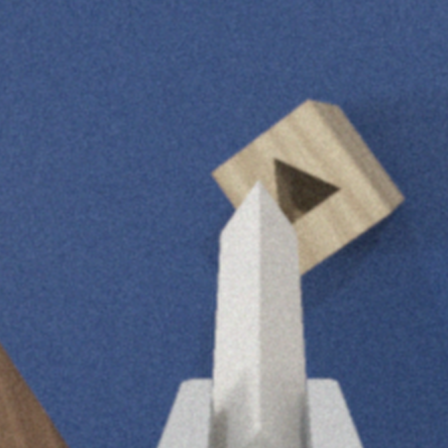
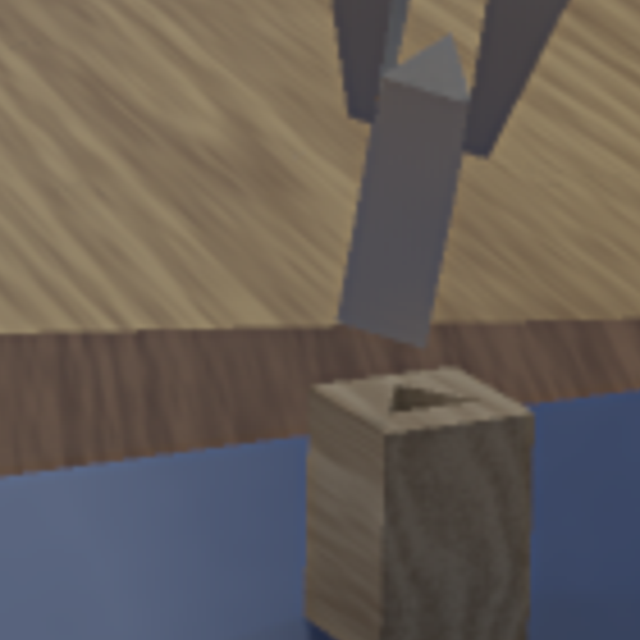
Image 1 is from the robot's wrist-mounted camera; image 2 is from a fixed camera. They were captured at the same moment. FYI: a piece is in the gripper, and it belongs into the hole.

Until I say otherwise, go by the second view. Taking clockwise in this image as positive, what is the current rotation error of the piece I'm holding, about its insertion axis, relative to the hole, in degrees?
+40°
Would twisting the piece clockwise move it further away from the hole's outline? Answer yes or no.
Yes
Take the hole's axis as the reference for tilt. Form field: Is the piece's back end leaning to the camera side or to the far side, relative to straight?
The back end leans 34° to the camera side.
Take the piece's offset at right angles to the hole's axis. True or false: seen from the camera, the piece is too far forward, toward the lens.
True
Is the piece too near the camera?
Yes
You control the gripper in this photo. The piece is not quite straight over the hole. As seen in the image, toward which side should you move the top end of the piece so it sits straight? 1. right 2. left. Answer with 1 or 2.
2
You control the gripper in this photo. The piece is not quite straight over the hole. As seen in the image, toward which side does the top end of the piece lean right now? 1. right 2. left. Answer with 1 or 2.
1
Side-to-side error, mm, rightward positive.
-3.6 mm
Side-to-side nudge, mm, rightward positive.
3.6 mm
